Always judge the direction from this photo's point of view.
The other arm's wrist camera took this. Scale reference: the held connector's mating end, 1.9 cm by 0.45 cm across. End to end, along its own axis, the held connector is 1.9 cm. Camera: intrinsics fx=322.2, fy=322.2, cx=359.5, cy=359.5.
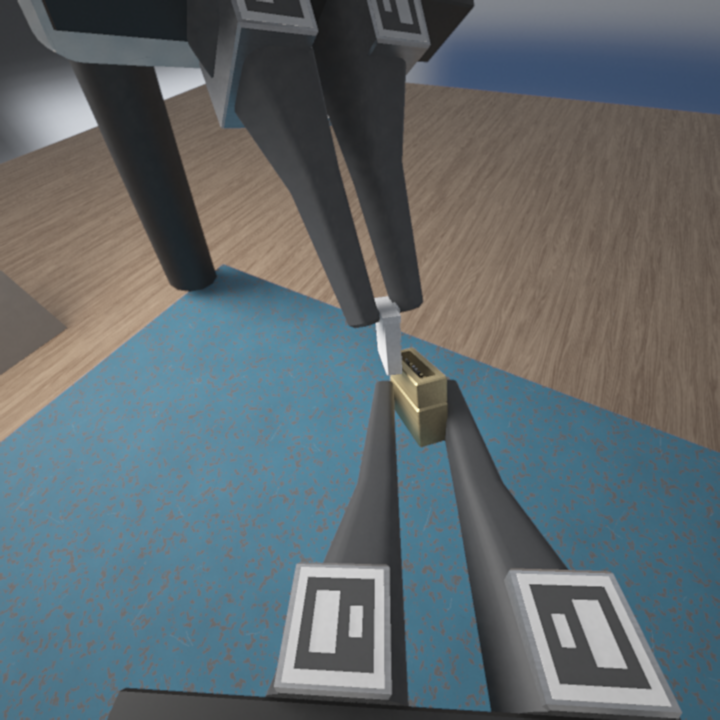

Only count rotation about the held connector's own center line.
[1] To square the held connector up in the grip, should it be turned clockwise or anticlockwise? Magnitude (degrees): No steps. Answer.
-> Anticlockwise, 28°
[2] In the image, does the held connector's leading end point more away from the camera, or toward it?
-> Away
